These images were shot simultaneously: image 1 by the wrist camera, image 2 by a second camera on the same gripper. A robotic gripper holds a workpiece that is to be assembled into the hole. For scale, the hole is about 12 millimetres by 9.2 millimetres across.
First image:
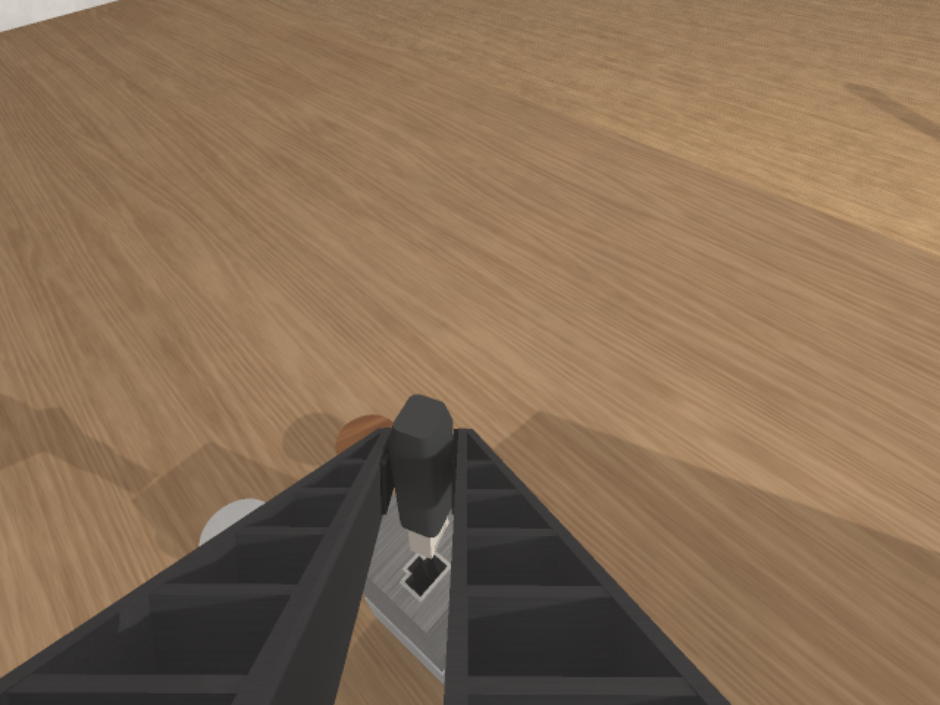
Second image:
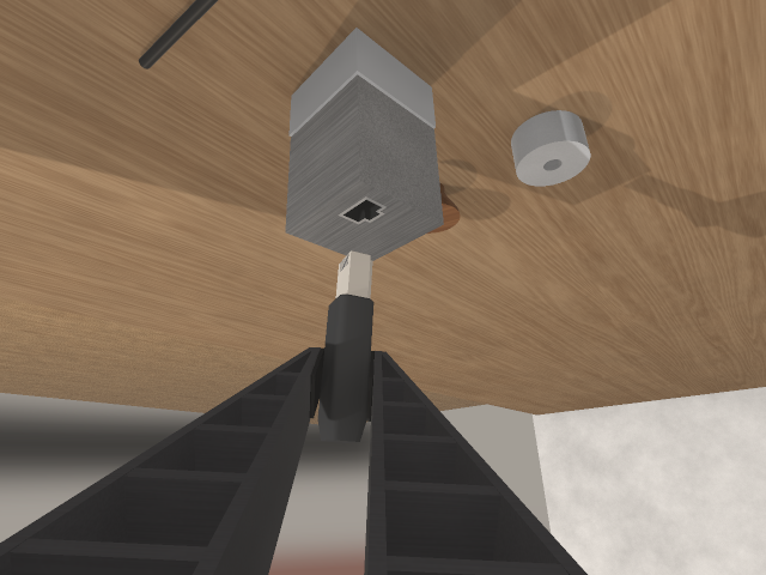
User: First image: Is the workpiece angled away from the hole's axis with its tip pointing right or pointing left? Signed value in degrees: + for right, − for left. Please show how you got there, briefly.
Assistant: Tip at (429, 537)
50 mm back along its center line: (421, 433)
If it were straight, that would be at (402, 440)
The difference has a component of 19.7 px right
At about 4.48 px/mm, that's 19.7 / 4.48 = 4.4 mm
Its back end leans asin(4.4 / 50) = 5° that way, so its tip points left
Answer: -5
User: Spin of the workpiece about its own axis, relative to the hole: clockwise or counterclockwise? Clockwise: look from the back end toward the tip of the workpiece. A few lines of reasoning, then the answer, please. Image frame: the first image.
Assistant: Across its tip, its midline runs from (416, 531) to (443, 542)
Matched to the hole, that would run from (419, 528) to (441, 547)
So it's rolled about 19° counterclockwise
Answer: Counterclockwise
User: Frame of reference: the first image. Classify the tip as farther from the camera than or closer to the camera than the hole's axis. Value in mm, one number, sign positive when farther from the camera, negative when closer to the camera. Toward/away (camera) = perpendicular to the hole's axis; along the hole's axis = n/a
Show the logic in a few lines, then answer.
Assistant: The first image: tip at (429, 537), hole at (426, 573)
The second image: tip at (354, 259), hole at (362, 211)
Let g be the gap along the axis, d the offset away from the first image's camera, and s the offset to the right in the first image
s ≈ 4.2 mm
In the first image it looks 8.9 mm out along the axis: 0.39 g + 0.92 d - 0.03 s = 8.9
In the second image it looks 15.4 mm out along the axis: 0.84 g + 0.51 d + 0.17 s = 15.4
Solving: g = 15.5 mm, d = 3.2 mm
Answer: 3.2
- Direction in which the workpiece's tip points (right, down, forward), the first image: [-0.01, 0.70, 0.71]
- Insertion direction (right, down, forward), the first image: [0.07, 0.68, 0.73]
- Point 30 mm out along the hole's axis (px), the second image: (363, 295)
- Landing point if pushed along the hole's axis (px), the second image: (353, 218)
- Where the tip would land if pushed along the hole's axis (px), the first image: (436, 559)
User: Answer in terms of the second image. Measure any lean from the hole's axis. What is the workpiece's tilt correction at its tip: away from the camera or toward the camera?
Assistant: The tip needs 2° away from the camera.
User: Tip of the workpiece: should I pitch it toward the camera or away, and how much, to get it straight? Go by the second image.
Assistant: Away, 2°
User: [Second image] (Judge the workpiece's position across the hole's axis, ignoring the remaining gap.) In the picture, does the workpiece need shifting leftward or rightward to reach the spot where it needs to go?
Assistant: It needs shifting rightward.
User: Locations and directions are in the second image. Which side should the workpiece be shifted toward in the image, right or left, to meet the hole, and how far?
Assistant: Right, 2.8 mm
